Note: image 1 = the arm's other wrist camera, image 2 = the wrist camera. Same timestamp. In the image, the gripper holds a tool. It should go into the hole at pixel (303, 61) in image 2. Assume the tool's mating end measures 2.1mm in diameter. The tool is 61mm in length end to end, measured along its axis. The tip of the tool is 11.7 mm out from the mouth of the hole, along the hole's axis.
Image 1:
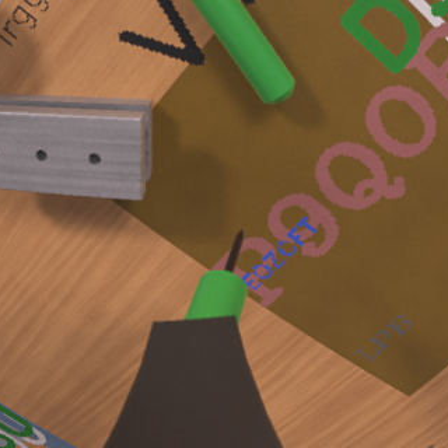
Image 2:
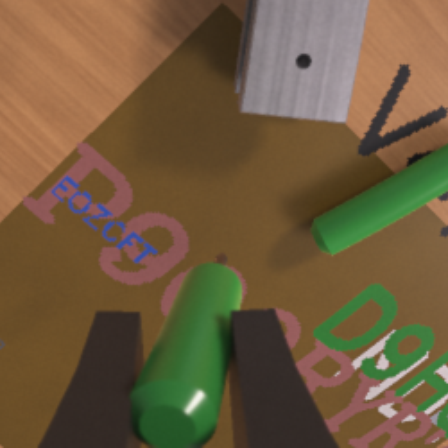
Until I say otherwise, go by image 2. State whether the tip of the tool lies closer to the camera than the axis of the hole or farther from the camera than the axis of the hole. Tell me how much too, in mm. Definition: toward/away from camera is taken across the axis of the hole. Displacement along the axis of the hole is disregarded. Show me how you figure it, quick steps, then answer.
Image 2: tip at (222, 253), hole at (303, 61)
Image 1: tip at (242, 229), hole at (94, 159)
Let g be the gap along the axis, d the offset away from image 2's camera, and s the offset to the right in image 2
s ≈ -24.2 mm
In image 2 it looks 23.2 mm out along the axis: 0.31 g + 0.9 d + 0.3 s = 23.2
In image 1 it looks -4.9 mm out along the axis: 0.43 g - 0.75 d - 0.51 s = -4.9
Solving: g = 11.8 mm, d = 29.8 mm
Answer: 29.8 mm farther
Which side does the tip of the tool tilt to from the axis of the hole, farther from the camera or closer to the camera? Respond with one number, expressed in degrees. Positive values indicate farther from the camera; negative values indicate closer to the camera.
15
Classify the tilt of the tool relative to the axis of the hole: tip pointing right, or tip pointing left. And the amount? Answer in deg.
4° right
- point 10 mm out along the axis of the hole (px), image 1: (84, 174)
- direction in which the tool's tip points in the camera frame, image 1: [0.27, -0.41, 0.87]
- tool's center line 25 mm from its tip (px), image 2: (207, 303)
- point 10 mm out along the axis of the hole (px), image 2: (313, 76)
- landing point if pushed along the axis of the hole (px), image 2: (220, 223)
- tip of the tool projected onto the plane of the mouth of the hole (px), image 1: (240, 206)
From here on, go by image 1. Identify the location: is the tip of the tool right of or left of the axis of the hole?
right
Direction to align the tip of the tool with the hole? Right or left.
left
